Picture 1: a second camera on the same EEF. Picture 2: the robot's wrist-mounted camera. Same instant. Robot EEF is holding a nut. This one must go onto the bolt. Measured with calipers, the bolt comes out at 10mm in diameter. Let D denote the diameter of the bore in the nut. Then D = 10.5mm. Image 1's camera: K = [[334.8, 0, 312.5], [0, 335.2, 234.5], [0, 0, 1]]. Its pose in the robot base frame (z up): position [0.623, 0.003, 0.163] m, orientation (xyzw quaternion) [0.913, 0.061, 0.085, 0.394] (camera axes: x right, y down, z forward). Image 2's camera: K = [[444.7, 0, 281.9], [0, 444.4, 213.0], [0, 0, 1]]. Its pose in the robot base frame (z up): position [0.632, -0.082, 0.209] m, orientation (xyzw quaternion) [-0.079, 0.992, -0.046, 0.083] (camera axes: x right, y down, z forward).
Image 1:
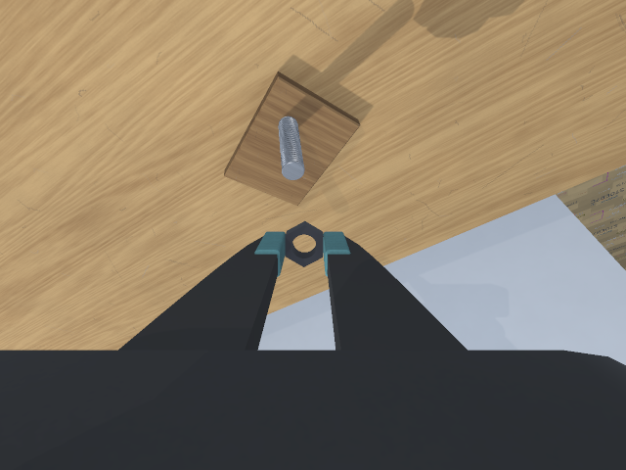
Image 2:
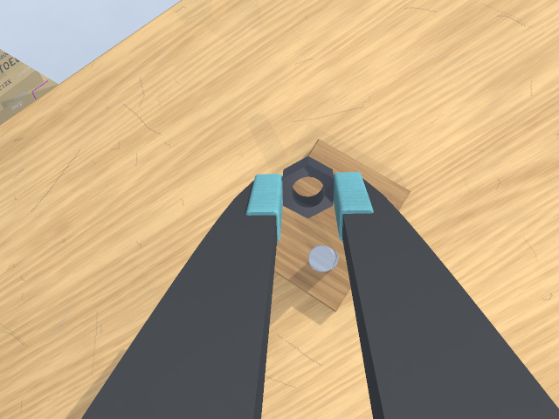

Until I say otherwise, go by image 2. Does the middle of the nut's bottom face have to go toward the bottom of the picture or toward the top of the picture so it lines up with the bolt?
Down

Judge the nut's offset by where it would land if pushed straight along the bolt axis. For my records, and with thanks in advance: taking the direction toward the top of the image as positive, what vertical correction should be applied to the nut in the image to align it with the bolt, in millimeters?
-25 mm

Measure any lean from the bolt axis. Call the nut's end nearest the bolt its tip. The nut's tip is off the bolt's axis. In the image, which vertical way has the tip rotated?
Up
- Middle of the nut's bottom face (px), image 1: (304, 241)
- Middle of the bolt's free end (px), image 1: (293, 171)
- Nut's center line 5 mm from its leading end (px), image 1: (304, 244)
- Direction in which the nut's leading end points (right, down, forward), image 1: [0.00, -0.26, 0.97]
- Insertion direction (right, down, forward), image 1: [-0.11, -0.73, 0.68]
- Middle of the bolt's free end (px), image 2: (321, 258)
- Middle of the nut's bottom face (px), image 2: (307, 182)
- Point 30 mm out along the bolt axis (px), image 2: (314, 257)
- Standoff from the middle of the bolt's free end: 18 mm
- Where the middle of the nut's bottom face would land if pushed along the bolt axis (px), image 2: (312, 190)
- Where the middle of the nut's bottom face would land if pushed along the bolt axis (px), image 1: (301, 213)
